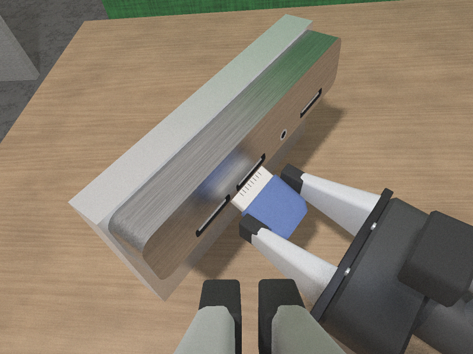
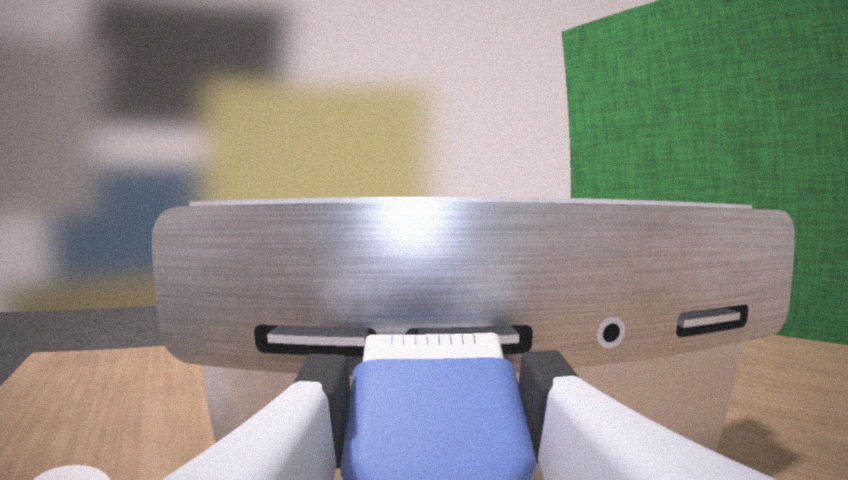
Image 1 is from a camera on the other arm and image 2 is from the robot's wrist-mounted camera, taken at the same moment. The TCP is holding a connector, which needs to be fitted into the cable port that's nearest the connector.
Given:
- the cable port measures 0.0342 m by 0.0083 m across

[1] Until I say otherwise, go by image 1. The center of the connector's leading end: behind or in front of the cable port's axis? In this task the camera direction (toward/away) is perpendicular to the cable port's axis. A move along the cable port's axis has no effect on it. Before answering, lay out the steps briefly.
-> Image 1: leading end at (246, 183), cable port at (251, 171)
Image 2: leading end at (432, 344), cable port at (470, 341)
Let g be the gap along the axis, d the offset away from image 1's camera, and s the offset downward in image 1
s ≈ 8.5 mm
In image 1 it looks 0.5 mm out along the axis: 0.92 g + 0.4 d - 0.01 s = 0.5
In image 2 it looks -3.3 mm out along the axis: 0.34 g + 0.94 d + 0.09 s = -3.3
Solving: g = 3.0 mm, d = -5.4 mm
=> In front

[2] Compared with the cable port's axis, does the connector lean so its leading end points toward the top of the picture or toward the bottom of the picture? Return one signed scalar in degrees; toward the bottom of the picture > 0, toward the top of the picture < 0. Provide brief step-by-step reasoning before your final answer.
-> Leading end at (246, 183)
30 mm back along its center line: (280, 212)
If it were straight, that would be at (284, 203)
The difference has a component of 10.8 px toward the bottom of the picture
At about 1.54 px/mm, that's 10.8 / 1.54 = 7.0 mm
Its back end leans asin(7.0 / 30) = 13° that way, so its leading end points toward the top of the picture
=> -13

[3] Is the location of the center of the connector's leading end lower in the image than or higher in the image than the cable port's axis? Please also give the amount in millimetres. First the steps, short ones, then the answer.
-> Leading end at (246, 183), cable port at (251, 171)
Gap along the axis ≈ 3.0 mm
Pushed straight in, it lands at (242, 181)
Its miss has a component of 12.5 px toward the bottom of the picture
Scale that way ≈ 1.47 px/mm
Offset = 12.5 / 1.47 = 8.5 mm
=> 8.5 mm lower

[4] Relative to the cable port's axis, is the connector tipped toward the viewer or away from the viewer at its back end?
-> Away
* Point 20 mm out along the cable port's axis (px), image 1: (276, 184)
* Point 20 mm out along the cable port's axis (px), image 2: (483, 369)
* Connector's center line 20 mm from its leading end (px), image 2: (435, 408)
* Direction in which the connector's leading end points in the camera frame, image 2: [-0.02, -0.50, 0.87]
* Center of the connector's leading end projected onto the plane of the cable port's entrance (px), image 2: (431, 341)

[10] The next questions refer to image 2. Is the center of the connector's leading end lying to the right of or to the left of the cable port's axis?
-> Left
